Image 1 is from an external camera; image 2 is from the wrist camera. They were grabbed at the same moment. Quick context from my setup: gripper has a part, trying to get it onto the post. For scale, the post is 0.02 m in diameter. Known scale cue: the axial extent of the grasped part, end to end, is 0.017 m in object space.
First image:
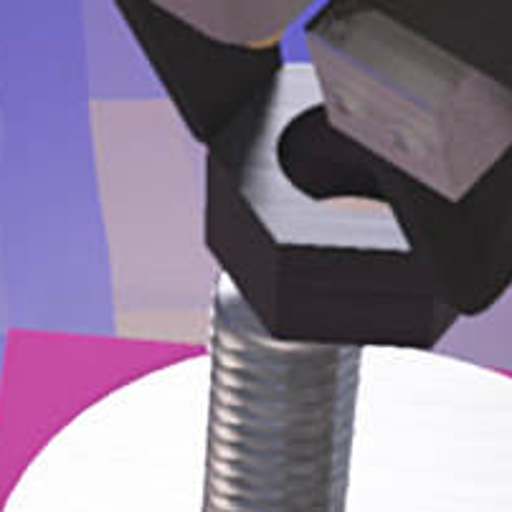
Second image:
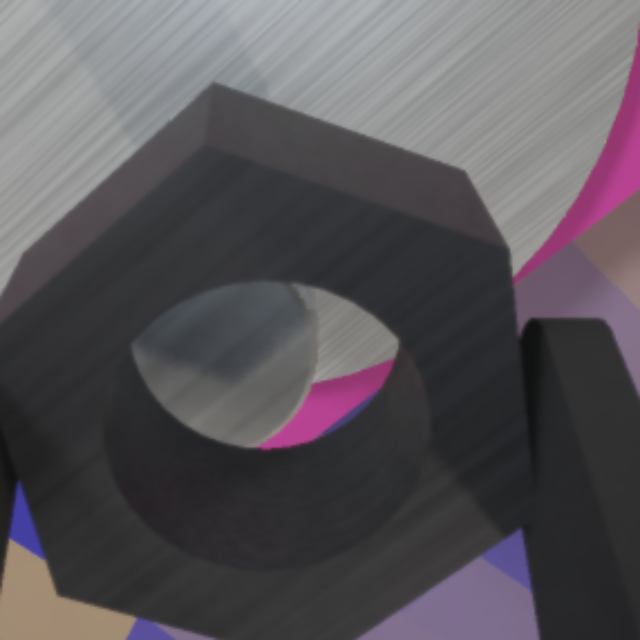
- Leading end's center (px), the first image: (353, 254)
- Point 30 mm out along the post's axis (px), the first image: (306, 110)
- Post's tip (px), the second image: (200, 356)
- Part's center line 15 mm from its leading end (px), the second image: (266, 421)
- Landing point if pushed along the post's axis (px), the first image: (349, 296)
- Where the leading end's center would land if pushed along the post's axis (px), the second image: (264, 298)

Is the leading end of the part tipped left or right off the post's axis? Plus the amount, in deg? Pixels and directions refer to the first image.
Right, 1°

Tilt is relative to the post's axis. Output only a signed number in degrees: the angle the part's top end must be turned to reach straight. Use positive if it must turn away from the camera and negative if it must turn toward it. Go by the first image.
2

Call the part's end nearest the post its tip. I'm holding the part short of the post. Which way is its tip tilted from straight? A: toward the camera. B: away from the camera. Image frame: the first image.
B
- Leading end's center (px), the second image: (264, 329)
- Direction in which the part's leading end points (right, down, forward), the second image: [-0.01, -0.47, 0.88]
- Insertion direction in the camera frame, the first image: [0.04, 0.79, 0.61]
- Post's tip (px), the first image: (290, 293)

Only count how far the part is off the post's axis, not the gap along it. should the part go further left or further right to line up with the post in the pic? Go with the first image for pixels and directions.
further left
